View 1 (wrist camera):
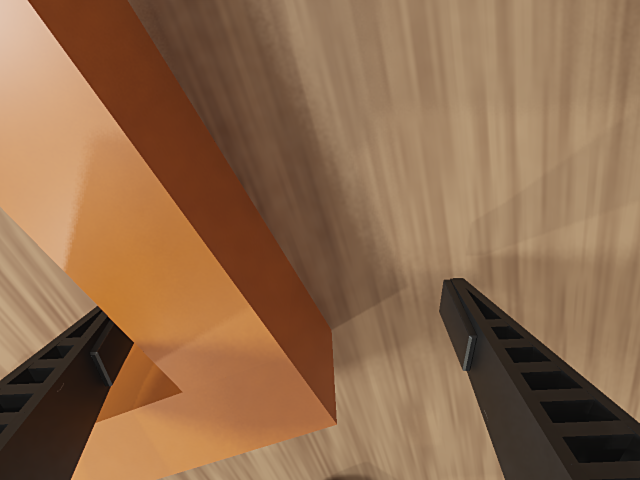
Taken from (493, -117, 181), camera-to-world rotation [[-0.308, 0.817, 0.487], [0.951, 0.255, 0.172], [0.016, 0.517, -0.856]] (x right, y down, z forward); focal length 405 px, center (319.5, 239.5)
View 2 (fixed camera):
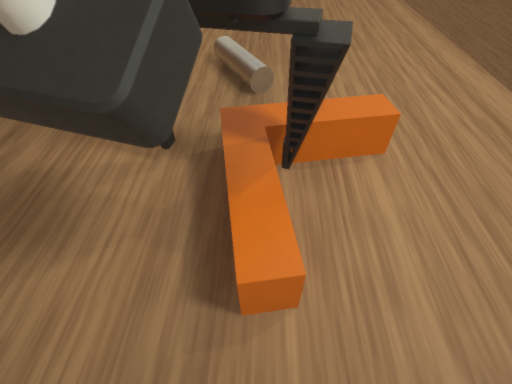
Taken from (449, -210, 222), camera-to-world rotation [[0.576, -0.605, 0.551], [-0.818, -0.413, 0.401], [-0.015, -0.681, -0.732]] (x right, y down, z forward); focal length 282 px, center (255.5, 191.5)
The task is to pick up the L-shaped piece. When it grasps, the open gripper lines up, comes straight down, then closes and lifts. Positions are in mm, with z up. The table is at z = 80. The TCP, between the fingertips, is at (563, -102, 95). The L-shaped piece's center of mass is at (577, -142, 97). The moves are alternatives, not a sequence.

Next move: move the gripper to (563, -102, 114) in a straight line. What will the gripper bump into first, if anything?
Nothing

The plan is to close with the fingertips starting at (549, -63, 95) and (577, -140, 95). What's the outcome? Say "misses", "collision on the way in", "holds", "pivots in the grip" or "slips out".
holds

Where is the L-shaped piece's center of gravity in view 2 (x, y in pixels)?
(285, 161)

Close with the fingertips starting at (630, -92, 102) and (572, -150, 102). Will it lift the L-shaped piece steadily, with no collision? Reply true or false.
true

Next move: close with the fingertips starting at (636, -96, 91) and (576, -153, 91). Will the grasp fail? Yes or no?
No

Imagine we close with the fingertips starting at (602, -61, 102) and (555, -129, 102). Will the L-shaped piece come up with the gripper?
No.

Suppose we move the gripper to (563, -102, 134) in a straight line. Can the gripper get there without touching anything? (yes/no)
yes

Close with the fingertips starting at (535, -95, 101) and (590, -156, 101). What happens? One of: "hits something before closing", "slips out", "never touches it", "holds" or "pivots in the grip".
holds

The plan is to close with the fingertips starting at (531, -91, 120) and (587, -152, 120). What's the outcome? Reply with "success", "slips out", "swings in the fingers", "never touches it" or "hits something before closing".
never touches it

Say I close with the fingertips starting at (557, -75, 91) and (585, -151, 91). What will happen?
It's held firmly, and lifts cleanly.
